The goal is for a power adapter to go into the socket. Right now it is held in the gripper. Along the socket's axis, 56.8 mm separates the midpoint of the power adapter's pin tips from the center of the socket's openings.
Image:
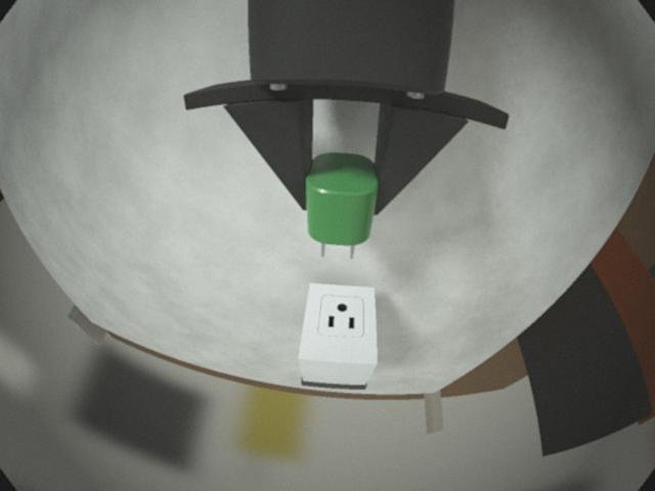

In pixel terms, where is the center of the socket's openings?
(341, 315)

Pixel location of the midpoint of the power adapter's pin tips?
(337, 245)

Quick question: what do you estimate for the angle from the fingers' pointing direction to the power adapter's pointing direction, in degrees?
0

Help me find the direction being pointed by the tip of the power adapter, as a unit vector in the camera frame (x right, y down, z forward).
[-0.02, 0.74, 0.68]

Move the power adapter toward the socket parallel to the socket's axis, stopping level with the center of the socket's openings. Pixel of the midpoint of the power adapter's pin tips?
(333, 311)

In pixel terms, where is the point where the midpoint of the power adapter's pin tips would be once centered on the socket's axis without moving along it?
(349, 250)

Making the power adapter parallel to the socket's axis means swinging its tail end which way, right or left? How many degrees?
0°

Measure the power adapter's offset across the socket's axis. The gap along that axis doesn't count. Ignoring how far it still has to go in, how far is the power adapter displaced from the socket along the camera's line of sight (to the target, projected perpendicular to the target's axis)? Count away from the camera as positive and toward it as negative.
+2.2 mm

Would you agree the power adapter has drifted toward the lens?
No

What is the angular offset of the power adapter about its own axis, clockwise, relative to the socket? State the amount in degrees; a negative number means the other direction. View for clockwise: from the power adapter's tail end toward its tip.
0

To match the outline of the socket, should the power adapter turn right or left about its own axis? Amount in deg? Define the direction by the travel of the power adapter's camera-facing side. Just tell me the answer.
0°
